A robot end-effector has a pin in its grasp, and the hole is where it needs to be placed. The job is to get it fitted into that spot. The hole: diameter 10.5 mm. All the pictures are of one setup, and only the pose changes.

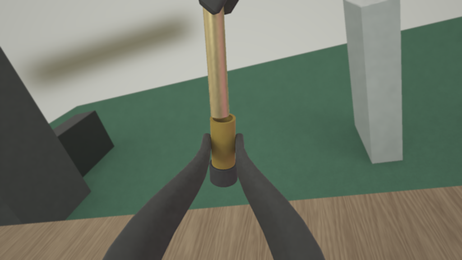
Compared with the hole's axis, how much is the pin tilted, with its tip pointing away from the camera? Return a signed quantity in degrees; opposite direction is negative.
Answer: -6
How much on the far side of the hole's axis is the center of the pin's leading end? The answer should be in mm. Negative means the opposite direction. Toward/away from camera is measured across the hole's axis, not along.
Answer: -2.4

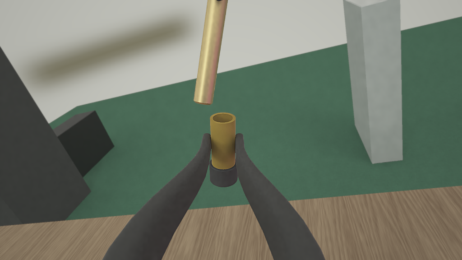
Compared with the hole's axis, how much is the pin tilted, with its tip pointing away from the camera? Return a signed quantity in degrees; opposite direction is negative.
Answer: -16
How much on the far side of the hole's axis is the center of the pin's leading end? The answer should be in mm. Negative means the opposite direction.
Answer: -2.7

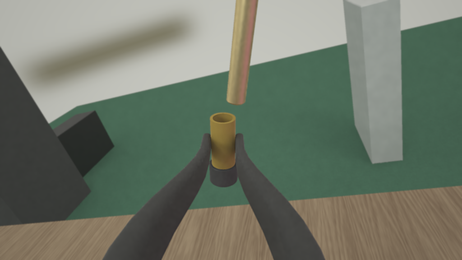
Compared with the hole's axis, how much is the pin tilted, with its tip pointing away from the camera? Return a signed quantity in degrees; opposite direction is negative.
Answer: 0
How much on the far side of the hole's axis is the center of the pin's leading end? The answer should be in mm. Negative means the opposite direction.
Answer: -2.6

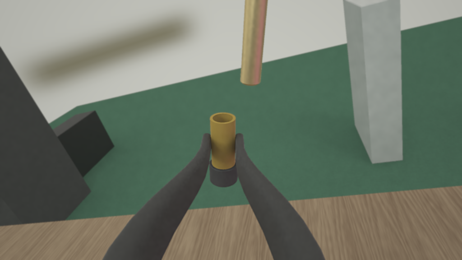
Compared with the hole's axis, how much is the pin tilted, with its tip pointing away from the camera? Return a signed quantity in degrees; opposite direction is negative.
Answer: 0
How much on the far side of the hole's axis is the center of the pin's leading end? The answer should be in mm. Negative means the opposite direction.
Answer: -5.3

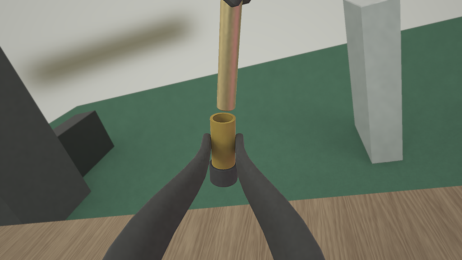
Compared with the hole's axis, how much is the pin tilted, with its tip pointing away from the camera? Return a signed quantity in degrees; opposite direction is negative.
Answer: 1
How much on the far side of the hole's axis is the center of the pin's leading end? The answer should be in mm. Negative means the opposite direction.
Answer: -0.6

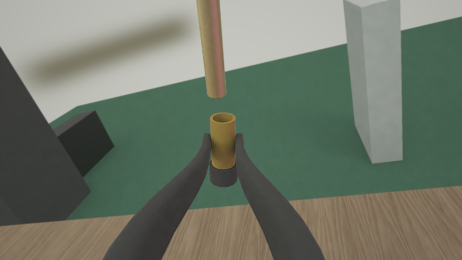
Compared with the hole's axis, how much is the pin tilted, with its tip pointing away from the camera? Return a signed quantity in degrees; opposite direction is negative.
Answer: 9
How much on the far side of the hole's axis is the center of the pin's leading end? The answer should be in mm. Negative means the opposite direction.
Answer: -2.2

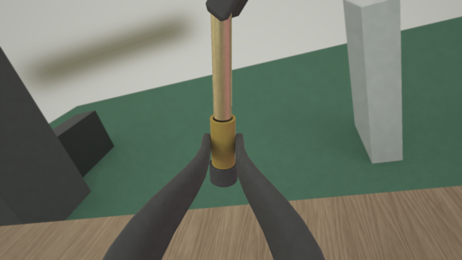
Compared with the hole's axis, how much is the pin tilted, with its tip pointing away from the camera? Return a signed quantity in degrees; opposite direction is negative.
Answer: 0
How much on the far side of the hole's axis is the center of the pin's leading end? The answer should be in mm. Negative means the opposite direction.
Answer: 0.0

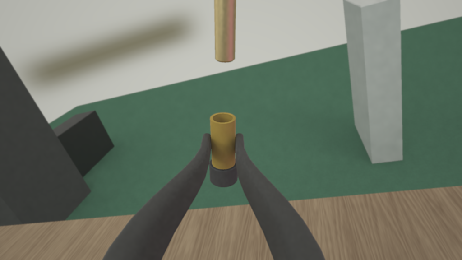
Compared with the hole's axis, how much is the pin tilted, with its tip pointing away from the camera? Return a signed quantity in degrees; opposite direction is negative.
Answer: 2
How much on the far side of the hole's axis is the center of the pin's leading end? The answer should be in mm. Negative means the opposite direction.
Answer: -0.6
